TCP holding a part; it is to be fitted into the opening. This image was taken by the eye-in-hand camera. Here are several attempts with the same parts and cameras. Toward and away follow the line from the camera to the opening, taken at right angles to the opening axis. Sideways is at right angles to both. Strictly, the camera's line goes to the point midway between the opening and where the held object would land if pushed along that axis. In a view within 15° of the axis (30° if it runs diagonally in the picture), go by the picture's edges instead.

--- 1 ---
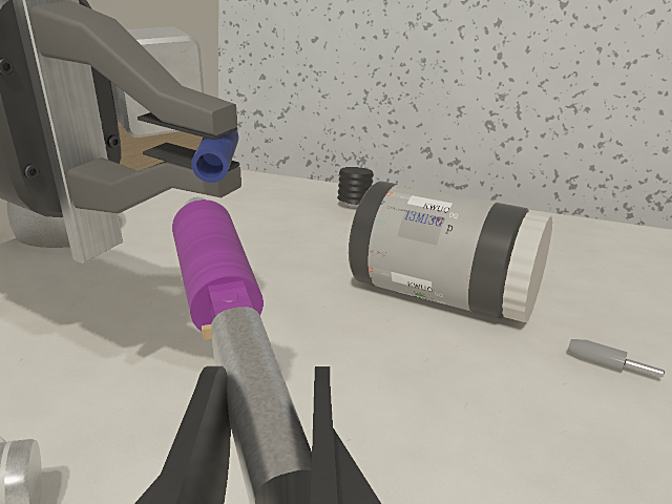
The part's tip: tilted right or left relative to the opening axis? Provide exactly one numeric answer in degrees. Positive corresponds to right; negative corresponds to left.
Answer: -16
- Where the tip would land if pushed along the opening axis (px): (216, 162)
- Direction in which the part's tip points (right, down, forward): [-0.32, -0.49, 0.81]

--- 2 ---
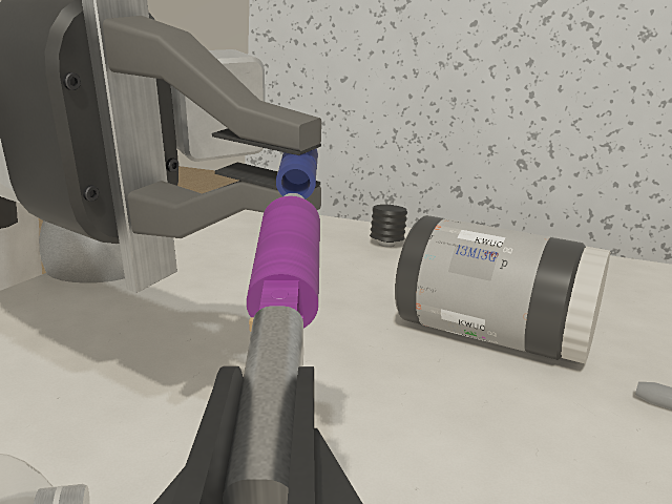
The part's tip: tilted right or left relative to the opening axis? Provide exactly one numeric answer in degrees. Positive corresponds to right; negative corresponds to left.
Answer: -2
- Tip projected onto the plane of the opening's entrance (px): (296, 188)
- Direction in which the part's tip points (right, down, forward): [-0.01, -0.51, 0.86]

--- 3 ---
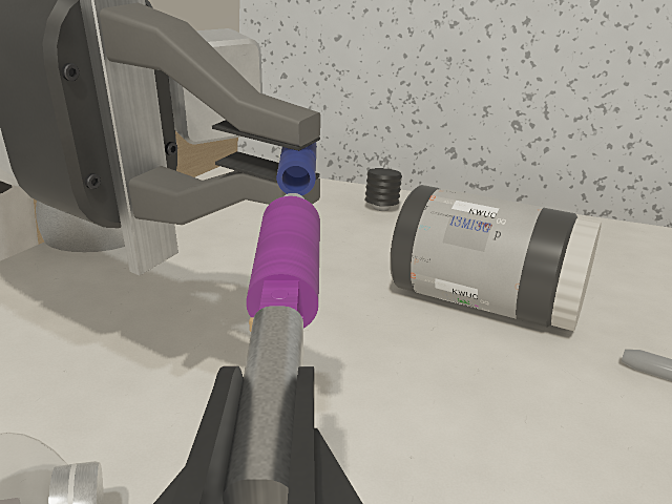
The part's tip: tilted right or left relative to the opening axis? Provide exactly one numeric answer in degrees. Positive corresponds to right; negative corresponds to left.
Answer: 0
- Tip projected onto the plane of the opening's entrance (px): (296, 178)
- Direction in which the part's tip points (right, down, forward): [-0.01, -0.51, 0.86]

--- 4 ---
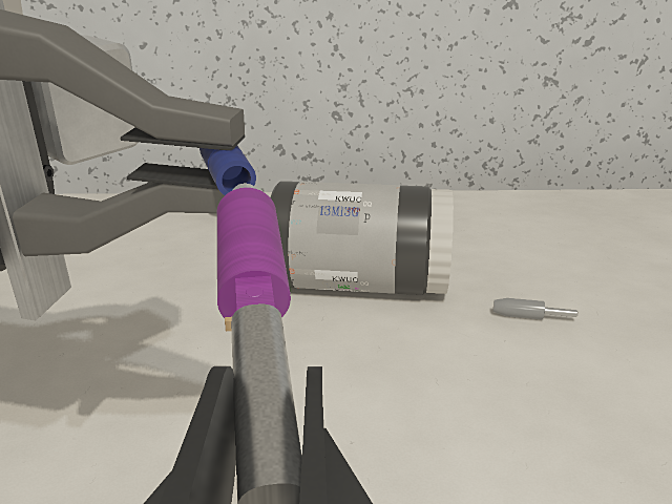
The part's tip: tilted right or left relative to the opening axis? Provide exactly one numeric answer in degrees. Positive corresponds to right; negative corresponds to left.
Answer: +11
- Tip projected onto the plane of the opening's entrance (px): (235, 179)
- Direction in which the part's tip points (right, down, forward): [-0.16, -0.54, 0.83]

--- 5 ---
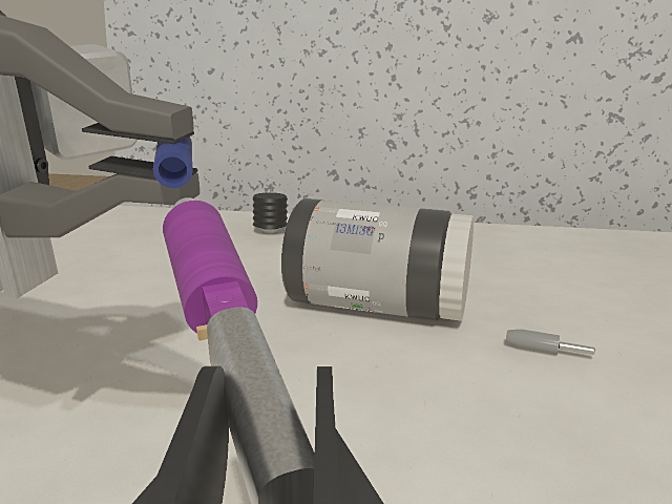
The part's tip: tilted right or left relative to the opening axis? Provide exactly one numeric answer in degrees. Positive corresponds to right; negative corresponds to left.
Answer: -9
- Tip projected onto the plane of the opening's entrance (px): (187, 176)
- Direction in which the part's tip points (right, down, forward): [-0.35, -0.48, 0.80]

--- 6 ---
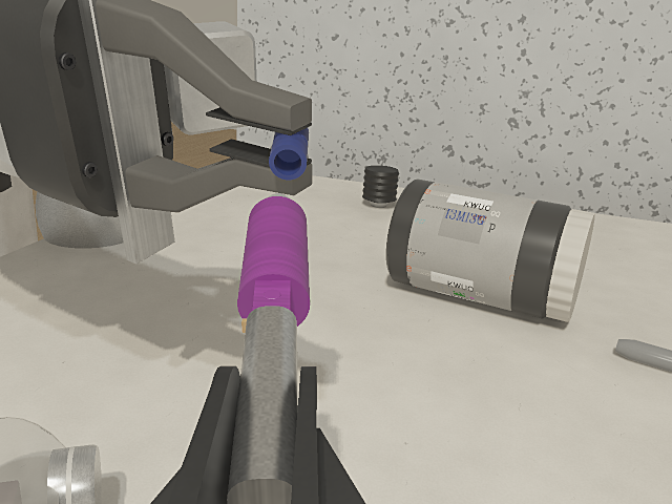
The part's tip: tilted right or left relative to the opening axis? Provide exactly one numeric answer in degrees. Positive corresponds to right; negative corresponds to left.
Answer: -3
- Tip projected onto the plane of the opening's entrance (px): (283, 170)
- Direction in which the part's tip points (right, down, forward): [-0.06, -0.50, 0.86]

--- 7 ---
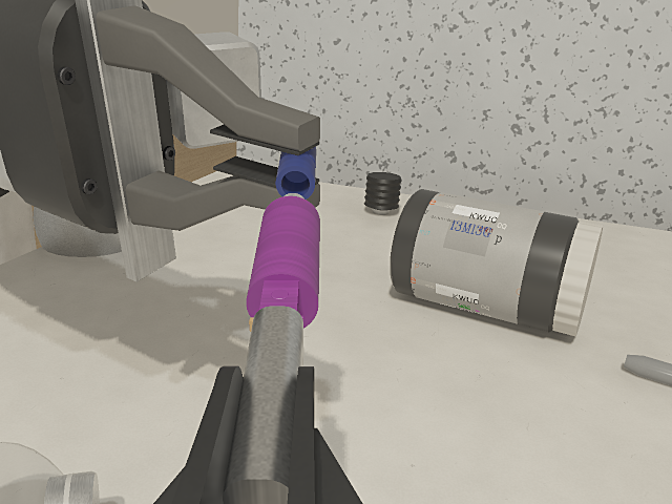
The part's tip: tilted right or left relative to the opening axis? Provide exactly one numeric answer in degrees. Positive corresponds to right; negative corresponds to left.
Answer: 0
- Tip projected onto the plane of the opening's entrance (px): (295, 184)
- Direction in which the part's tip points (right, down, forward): [-0.01, -0.51, 0.86]

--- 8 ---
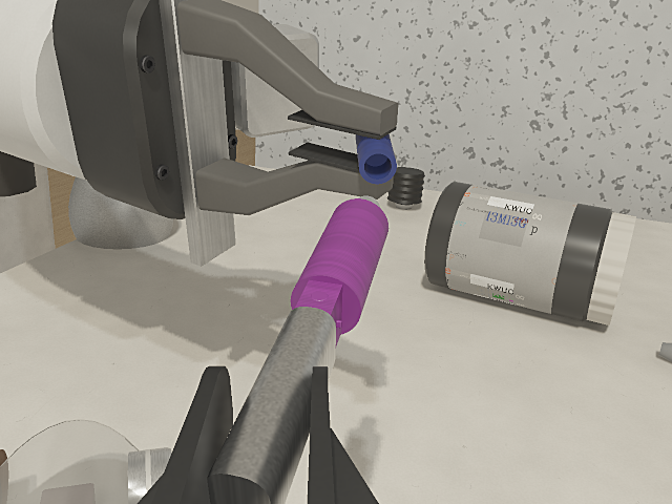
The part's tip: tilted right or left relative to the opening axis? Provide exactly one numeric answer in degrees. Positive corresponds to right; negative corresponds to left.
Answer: +14
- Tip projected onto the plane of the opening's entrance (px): (362, 171)
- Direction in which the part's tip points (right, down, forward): [0.23, -0.49, 0.84]
